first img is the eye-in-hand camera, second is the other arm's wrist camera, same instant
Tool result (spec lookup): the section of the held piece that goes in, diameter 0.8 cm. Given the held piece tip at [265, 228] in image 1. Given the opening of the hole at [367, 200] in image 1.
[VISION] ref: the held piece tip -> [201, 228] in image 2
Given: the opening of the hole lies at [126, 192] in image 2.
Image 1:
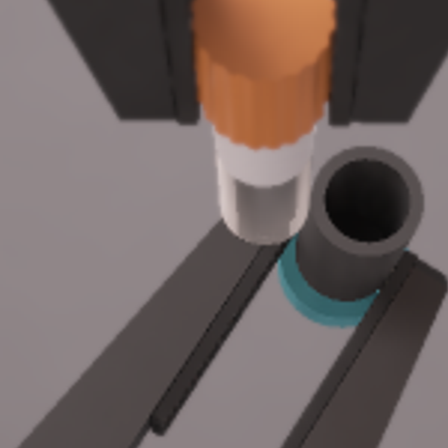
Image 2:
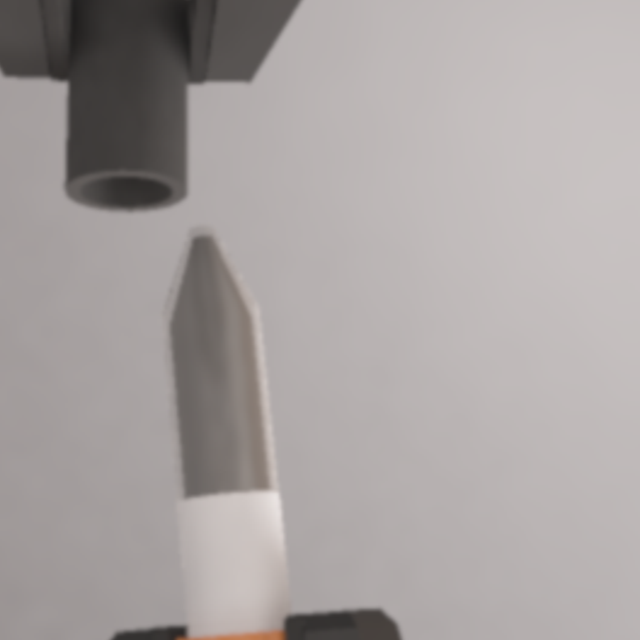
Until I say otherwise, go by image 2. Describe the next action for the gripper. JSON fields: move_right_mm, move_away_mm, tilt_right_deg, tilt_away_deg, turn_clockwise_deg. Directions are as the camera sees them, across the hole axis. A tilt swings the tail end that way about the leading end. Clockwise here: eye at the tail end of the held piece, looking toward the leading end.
{"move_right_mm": -6.6, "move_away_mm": 9.4, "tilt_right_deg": -5, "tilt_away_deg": -2, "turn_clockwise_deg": 0}
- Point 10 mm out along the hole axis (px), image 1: [379, 172]
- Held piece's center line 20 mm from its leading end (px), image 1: [264, 151]
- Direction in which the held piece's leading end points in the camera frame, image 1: [-0.02, 0.29, 0.96]
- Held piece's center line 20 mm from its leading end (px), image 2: [224, 467]
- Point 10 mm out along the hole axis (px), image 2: [124, 297]
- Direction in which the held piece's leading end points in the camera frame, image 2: [-0.08, -0.96, 0.27]
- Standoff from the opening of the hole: 6.6 mm
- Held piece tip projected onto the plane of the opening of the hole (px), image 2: [201, 155]
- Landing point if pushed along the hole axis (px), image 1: [261, 245]
